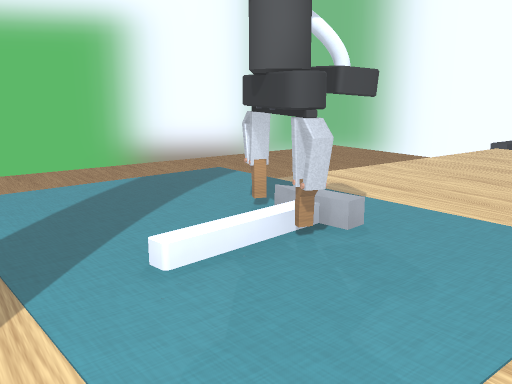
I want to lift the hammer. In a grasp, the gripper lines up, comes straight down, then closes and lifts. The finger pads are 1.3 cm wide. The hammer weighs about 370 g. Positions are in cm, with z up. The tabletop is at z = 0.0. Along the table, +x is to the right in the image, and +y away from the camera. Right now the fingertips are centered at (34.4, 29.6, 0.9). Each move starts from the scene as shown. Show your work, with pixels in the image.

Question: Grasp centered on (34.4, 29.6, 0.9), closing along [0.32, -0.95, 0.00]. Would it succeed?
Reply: Open fingertips: (260, 197) and (301, 224)
Their height above the table: 0.9 cm
Way in: clear.
The fingers overlap it by 0.9 cm from their tips.
Width at the pads: 2.2 cm
Once gripped, the pads press on it head-on.
Weight: about 370 g
Center of mass: (313, 207), 2.9 cm horizontally from the middle of where it's gripped
The pads can hold that.
Answer: Yes

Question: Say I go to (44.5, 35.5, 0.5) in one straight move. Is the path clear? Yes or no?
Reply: Path of the gripper's tip: (279, 209) to (374, 198)
Height above the table: 0.9 cm to 0.5 cm
After 3.4 cm, a finger hits the hammer at (341, 219).
Answer: No
